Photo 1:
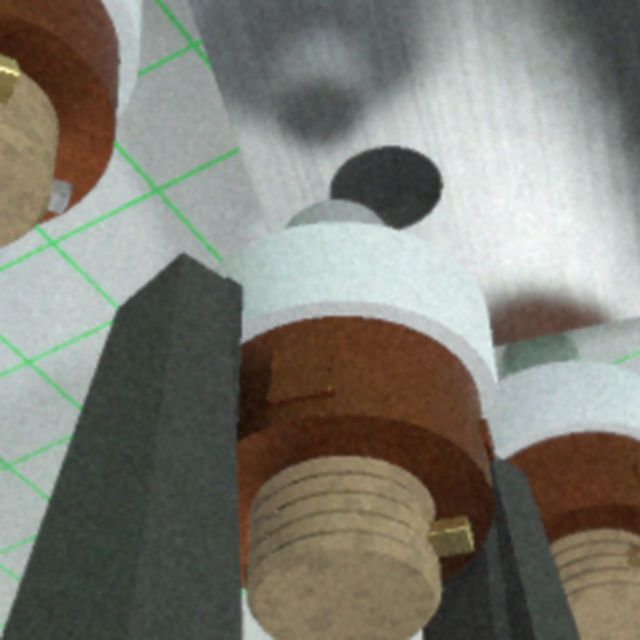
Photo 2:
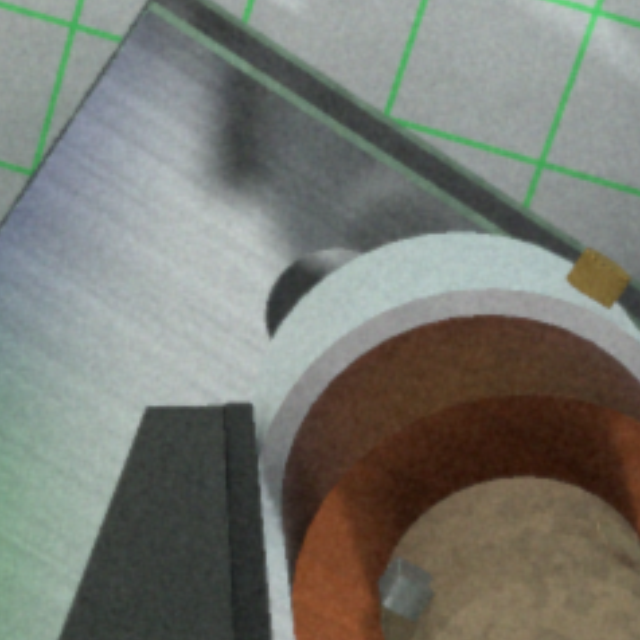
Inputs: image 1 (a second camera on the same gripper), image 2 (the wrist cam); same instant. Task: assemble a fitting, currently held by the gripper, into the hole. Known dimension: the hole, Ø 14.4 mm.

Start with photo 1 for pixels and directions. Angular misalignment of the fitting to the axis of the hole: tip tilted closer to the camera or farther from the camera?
farther

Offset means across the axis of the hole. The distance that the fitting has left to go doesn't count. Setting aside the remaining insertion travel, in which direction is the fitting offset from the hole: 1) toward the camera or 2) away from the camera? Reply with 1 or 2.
1

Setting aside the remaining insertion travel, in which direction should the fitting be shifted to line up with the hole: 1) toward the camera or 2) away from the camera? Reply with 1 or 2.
2

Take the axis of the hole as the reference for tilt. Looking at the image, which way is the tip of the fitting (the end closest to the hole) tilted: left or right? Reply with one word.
right

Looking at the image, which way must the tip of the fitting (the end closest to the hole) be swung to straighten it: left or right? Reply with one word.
left
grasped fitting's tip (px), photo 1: (335, 239)
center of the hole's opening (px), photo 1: (386, 190)
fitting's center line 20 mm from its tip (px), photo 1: (338, 364)
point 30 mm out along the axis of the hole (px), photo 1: (414, 372)
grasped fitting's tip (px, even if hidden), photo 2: (422, 342)
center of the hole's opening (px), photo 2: (337, 316)
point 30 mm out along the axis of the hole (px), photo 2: (347, 473)
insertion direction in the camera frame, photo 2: [0.07, -0.22, 0.97]
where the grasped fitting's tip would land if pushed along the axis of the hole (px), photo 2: (412, 291)
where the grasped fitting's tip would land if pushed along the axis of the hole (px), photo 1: (328, 174)
